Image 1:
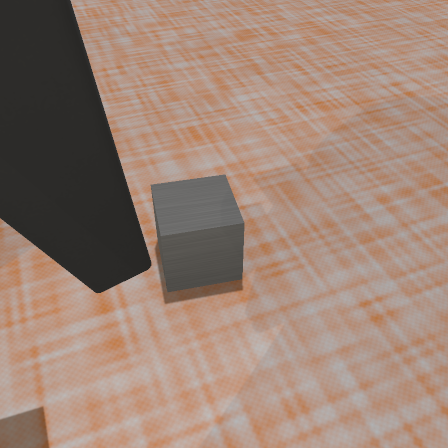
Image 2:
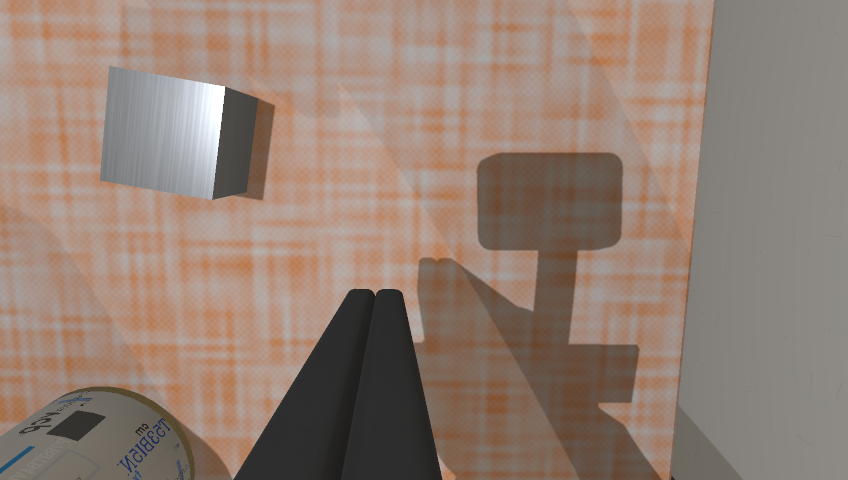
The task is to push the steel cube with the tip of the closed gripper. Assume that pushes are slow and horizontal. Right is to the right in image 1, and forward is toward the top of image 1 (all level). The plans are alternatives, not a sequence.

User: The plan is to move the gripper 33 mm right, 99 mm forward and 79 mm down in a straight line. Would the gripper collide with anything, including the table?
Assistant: Yes.

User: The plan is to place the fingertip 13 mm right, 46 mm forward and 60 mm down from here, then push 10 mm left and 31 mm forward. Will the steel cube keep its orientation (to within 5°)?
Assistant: No

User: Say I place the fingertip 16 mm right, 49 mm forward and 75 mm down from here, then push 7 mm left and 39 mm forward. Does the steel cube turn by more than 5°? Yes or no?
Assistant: Yes
